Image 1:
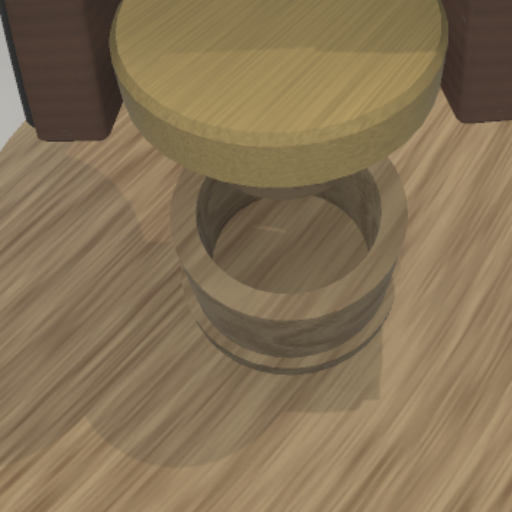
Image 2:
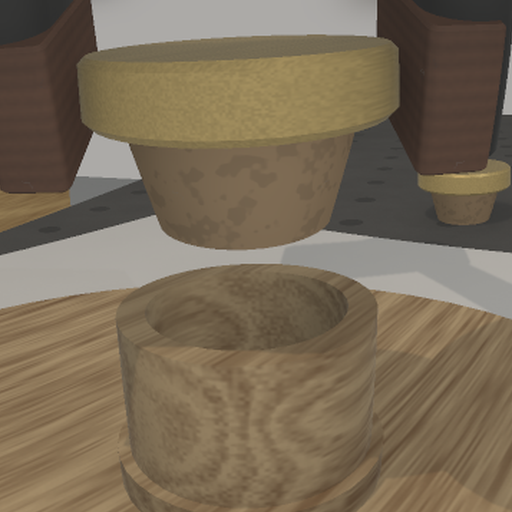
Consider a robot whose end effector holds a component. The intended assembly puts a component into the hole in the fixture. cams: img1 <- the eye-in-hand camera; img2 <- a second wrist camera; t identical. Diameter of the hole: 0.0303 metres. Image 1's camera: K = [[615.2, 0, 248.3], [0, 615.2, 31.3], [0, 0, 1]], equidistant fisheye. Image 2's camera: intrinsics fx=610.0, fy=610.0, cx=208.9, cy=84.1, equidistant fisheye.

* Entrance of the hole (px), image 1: (288, 207)
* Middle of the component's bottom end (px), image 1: (283, 133)
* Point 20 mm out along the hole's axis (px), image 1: (285, 137)
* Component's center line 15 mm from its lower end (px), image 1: (279, 58)
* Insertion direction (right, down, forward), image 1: [0.07, 0.70, 0.71]
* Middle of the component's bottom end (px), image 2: (245, 216)
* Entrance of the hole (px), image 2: (246, 305)
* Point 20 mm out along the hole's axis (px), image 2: (241, 175)
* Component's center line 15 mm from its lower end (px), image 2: (240, 108)
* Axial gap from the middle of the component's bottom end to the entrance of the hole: 0.0150 m
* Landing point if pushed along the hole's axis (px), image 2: (248, 316)
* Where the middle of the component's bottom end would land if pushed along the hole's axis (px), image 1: (285, 185)
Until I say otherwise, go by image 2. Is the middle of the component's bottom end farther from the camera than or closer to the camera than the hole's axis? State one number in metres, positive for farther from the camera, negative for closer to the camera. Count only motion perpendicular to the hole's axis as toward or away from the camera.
-0.0042
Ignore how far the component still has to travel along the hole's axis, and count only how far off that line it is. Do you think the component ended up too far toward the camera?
Yes
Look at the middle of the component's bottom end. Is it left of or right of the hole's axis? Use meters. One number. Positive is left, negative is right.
-0.0003
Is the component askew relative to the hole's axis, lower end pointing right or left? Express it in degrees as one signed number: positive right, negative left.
0.2
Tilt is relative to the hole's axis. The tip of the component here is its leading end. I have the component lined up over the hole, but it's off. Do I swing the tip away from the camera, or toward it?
Toward the camera.
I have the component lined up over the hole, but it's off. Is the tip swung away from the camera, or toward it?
Away from the camera.
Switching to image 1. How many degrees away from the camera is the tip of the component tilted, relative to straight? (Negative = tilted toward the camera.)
-5.6°
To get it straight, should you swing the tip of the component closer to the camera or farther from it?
farther
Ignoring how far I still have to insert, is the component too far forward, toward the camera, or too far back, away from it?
It's too far back.
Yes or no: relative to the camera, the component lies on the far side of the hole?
Yes
